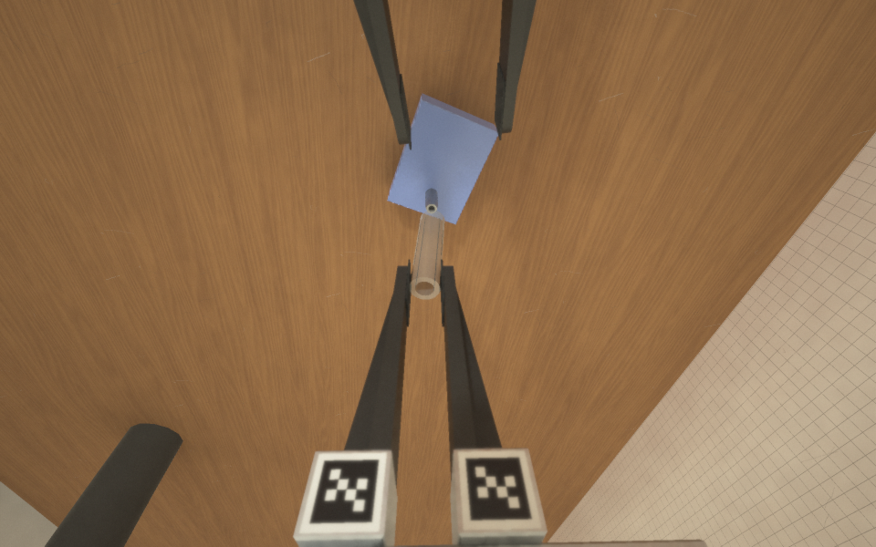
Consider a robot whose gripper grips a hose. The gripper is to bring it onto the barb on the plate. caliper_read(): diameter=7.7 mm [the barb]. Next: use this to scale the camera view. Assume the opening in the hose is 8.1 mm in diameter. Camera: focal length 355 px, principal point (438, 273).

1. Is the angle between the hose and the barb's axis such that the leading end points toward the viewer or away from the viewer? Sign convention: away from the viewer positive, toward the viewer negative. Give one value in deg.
-6

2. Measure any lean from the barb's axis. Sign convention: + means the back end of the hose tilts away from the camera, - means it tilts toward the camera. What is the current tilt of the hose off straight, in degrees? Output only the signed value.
+6

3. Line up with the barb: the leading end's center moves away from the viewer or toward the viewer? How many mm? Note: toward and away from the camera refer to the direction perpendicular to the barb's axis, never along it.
1.6 mm away

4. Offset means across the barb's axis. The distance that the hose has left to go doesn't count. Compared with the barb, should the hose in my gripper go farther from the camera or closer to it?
It should go farther from the camera.

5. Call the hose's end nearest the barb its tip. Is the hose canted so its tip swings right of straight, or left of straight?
Right

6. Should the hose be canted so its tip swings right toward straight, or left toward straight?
Left

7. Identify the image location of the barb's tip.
(431, 208)

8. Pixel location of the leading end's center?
(432, 220)

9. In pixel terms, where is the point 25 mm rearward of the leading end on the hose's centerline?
(429, 248)

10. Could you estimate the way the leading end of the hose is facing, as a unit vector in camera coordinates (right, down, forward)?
[0.05, -0.66, 0.75]

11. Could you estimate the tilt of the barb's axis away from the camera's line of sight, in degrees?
25

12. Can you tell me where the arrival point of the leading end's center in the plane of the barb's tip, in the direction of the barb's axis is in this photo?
(432, 206)
